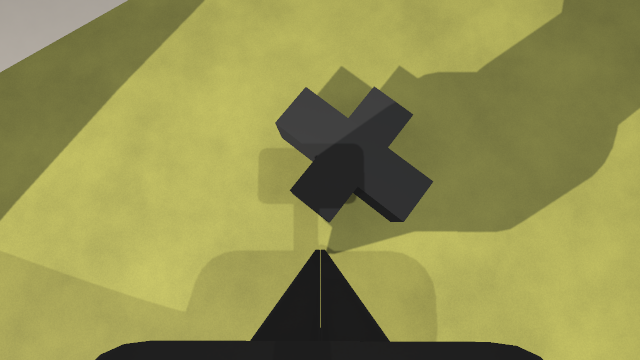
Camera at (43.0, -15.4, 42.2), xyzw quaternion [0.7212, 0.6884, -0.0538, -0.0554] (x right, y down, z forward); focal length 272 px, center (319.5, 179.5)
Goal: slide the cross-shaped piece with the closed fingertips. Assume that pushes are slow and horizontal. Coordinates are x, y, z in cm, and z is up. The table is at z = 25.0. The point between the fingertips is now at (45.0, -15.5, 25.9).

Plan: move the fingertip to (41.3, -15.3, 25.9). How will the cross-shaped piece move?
It slides, and turns clockwise by about 10° (seen from above).
